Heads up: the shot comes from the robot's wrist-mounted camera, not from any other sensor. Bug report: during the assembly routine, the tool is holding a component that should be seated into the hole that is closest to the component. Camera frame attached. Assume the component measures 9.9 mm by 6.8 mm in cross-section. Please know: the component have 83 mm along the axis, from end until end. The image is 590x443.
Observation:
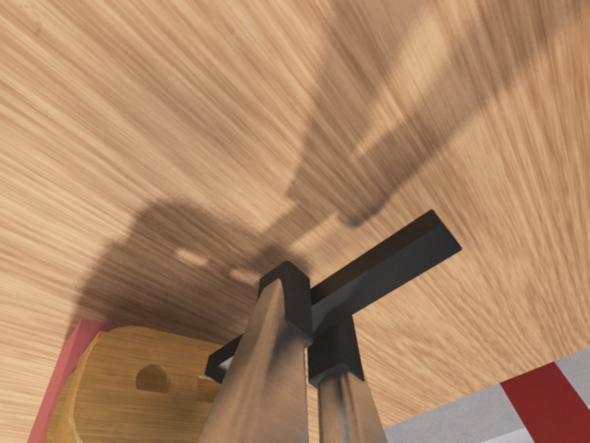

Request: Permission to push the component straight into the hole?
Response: Not yet. Tilt the component's tail end 6° toward the top of the picture and 7° to the near side, pivoting on its tip. Turn it 14° counterclockwise, as seen from its tail end. Shift the component 3.4 mm toward the bottom of the picture and 1.9 mm to the far side. Then guide it straight in.
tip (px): (217, 372)
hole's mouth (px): (212, 390)
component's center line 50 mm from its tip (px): (338, 297)
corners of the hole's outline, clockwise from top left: (198, 376), (226, 381), (226, 404), (197, 400)
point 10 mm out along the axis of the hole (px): (228, 377)
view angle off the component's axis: 46°
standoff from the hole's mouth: 9.5 mm
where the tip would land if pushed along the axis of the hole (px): (203, 384)
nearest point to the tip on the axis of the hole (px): (227, 378)
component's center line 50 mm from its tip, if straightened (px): (317, 287)
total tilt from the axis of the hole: 10°
